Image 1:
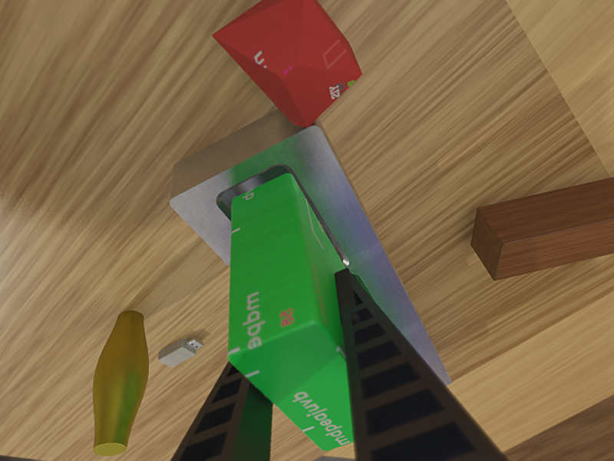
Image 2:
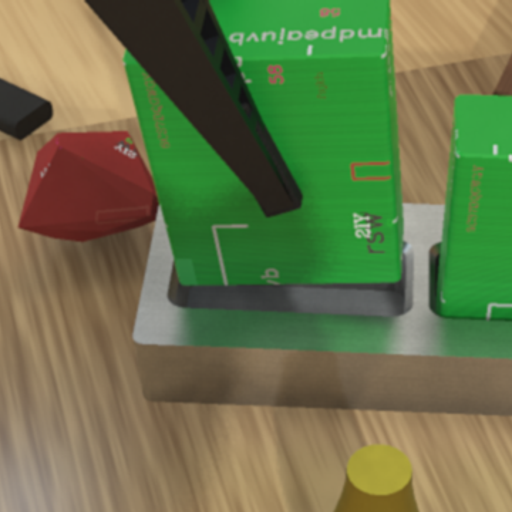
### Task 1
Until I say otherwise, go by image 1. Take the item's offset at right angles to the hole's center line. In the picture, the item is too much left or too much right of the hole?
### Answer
Too much right
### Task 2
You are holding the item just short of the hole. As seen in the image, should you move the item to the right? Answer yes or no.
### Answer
No
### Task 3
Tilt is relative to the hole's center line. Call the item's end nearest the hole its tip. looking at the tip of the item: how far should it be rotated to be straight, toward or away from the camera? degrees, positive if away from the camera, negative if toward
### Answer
-5.2°
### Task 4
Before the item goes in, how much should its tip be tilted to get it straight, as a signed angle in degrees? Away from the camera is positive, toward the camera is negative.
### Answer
-5.2°
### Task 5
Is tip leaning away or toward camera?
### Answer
away
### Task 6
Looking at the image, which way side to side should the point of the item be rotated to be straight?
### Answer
Left
